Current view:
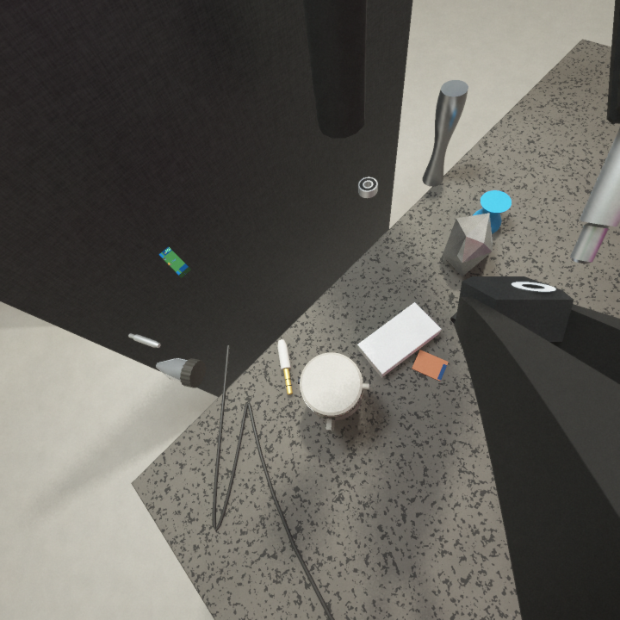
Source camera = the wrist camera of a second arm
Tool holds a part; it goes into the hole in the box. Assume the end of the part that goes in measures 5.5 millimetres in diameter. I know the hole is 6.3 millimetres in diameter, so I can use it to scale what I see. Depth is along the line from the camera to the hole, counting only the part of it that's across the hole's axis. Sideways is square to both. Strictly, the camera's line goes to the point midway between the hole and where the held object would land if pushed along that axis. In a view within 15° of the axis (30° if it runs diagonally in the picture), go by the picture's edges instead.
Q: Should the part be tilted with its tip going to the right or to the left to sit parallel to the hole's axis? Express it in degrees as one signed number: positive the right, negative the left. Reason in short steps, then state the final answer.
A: Tip at (579, 262)
20 mm back along its center line: (613, 189)
If it were straight, that would be at (600, 188)
The difference has a component of 14.0 px to the right
At about 4.91 px/mm, that's 14.0 / 4.91 = 2.9 mm
Its rear end leans asin(2.9 / 20) = 8° that way, so its tip points to the left
=> 8
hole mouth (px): (533, 286)
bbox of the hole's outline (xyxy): [521, 284, 545, 289]
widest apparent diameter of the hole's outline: 24 px
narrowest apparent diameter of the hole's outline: 4 px
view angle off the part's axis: 83 degrees
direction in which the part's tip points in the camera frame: [-0.12, 0.91, 0.40]
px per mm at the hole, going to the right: 3.8
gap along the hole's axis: 8.8 mm
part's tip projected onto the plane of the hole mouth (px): (571, 291)
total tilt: 8 degrees
